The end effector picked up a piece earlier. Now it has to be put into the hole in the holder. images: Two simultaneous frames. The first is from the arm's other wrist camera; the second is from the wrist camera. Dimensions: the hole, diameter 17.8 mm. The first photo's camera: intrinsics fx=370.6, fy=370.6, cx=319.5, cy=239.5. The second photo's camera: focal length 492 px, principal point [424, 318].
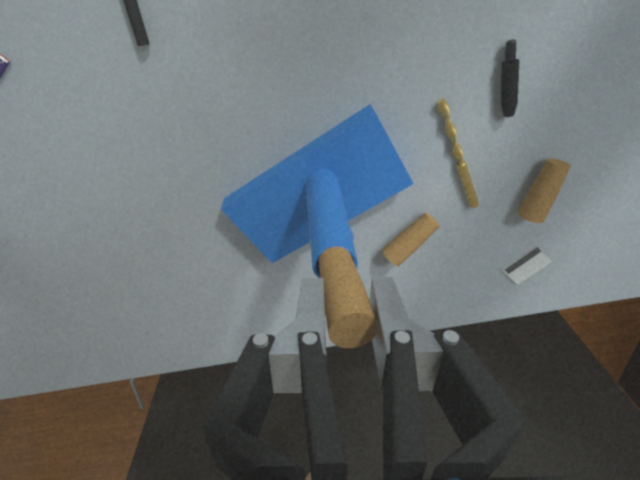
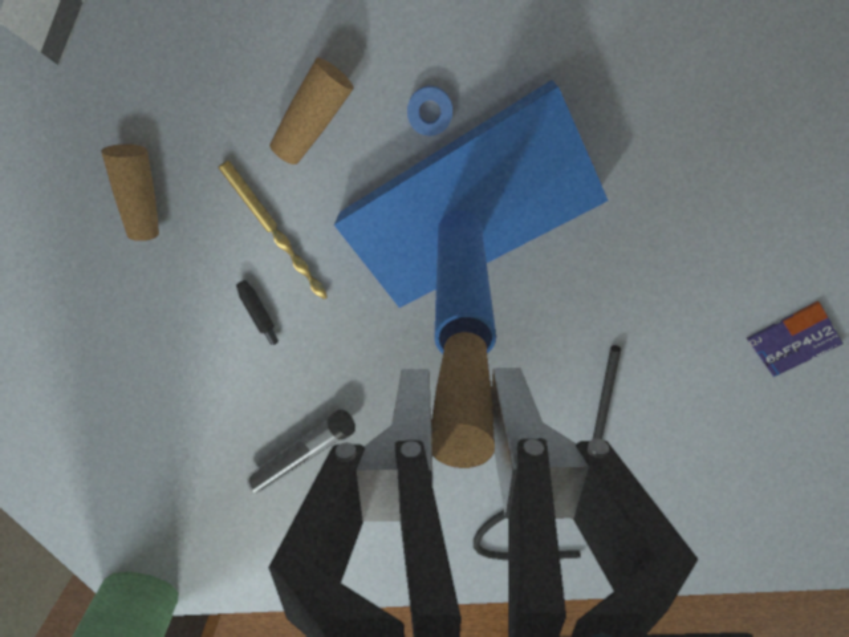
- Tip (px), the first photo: [334, 259]
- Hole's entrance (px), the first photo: [335, 265]
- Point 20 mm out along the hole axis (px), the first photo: [340, 296]
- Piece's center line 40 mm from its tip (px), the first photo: [352, 327]
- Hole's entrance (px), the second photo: [465, 338]
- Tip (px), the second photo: [465, 349]
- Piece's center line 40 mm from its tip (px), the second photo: [461, 442]
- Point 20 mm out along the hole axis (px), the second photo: [467, 379]
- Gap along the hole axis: 0.6 mm
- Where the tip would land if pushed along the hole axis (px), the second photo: [465, 348]
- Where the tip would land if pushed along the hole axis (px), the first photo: [334, 258]
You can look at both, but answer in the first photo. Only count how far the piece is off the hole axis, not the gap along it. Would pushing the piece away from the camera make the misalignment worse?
No
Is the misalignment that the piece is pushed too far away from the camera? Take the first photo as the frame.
No
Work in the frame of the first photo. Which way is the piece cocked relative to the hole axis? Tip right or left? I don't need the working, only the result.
Left
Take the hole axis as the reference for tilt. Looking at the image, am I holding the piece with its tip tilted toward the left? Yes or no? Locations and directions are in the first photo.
Yes
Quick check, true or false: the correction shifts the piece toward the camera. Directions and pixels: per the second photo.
True
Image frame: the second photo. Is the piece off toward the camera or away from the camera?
away from the camera
